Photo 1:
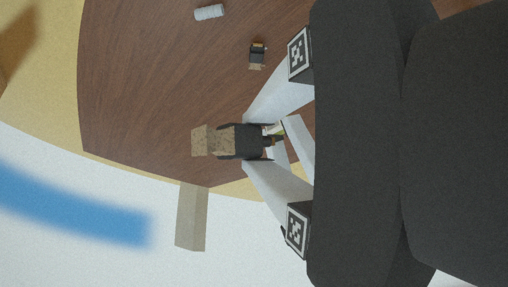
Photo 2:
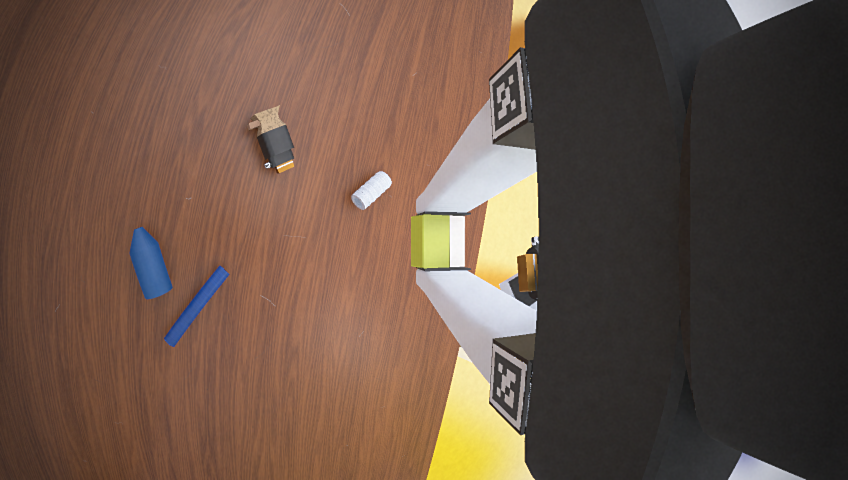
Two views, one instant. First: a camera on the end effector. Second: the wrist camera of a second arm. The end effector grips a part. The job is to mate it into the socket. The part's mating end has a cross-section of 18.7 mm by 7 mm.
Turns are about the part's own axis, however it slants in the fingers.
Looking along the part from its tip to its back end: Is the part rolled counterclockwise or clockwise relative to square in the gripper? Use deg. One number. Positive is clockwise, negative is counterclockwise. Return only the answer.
5

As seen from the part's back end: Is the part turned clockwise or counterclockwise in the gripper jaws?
counterclockwise
